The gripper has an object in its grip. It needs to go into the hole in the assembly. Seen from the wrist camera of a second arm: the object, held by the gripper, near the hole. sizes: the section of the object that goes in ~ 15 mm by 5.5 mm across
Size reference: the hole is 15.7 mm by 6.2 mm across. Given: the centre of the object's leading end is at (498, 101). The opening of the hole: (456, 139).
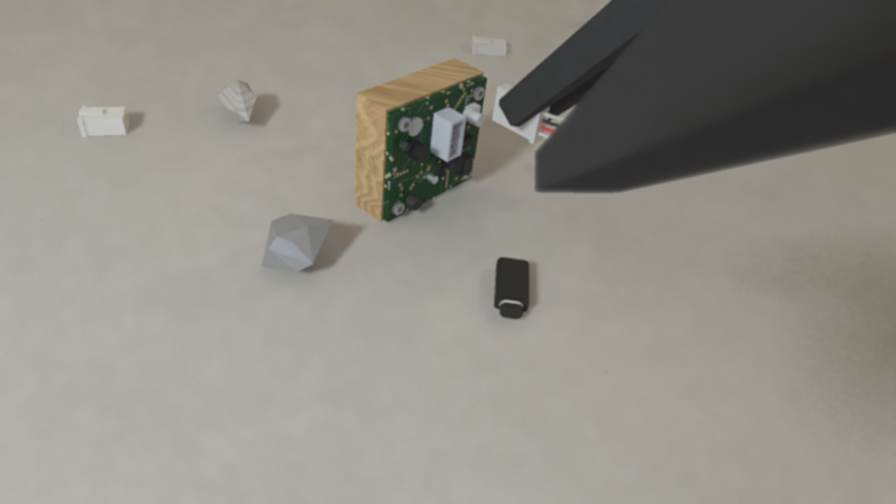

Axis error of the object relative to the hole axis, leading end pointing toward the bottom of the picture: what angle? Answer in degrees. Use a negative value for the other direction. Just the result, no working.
0
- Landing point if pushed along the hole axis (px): (486, 94)
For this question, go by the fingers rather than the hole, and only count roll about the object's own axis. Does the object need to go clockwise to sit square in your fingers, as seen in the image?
Yes
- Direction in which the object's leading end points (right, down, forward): [-0.72, -0.50, 0.47]
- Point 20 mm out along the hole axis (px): (492, 160)
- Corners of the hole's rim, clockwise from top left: (453, 125), (463, 120), (459, 153), (449, 157)
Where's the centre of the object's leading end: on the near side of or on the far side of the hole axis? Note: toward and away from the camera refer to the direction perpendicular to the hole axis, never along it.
Far side
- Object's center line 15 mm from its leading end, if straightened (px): (527, 116)
